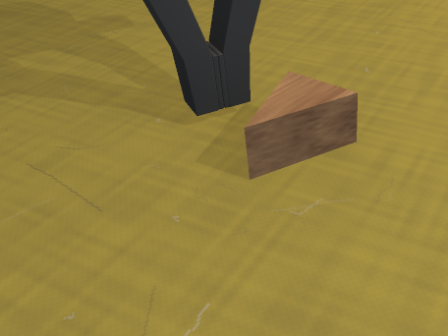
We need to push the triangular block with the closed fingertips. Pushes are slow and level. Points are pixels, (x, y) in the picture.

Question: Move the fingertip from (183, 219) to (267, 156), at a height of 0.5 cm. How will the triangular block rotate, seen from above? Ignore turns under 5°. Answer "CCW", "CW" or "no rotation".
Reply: no rotation
